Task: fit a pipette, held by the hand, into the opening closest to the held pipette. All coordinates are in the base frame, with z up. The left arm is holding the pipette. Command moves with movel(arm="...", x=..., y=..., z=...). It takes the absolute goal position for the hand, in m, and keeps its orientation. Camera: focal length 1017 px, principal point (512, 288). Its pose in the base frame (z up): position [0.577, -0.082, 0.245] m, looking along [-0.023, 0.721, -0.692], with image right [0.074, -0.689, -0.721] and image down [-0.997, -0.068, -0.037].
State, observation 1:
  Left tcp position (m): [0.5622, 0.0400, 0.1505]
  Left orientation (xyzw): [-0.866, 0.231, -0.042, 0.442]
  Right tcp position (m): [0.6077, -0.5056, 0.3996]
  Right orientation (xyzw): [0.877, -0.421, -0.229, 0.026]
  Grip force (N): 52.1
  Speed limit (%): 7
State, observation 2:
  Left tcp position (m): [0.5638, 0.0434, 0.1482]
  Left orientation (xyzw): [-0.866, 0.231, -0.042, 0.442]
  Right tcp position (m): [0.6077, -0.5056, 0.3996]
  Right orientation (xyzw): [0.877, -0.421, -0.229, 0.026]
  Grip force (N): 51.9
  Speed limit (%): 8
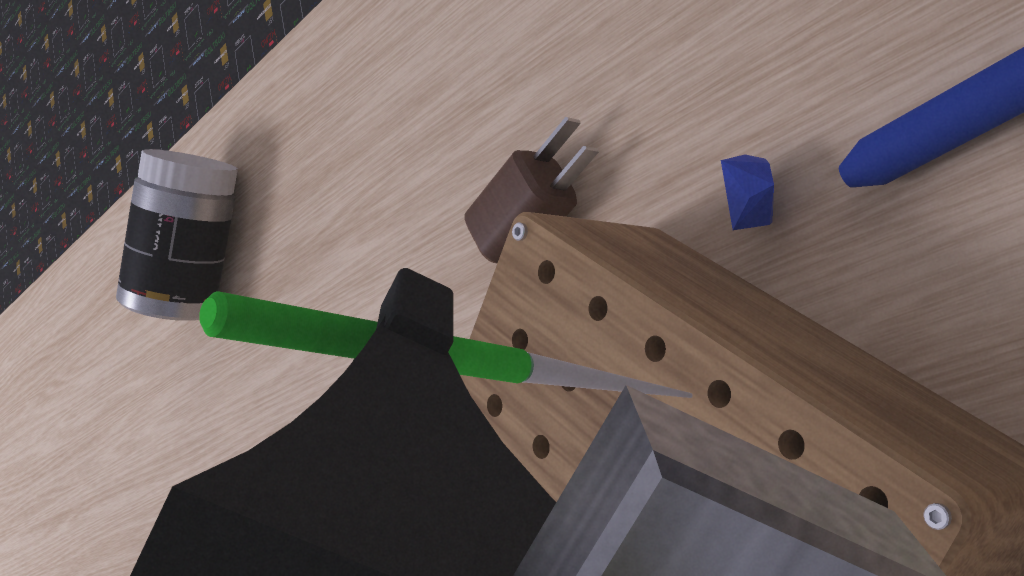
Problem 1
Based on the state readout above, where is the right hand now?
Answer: [0.6077, -0.5056, 0.3996]
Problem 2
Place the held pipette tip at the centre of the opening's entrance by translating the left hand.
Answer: movel(arm="left", x=0.5638, y=0.0434, z=0.1376)
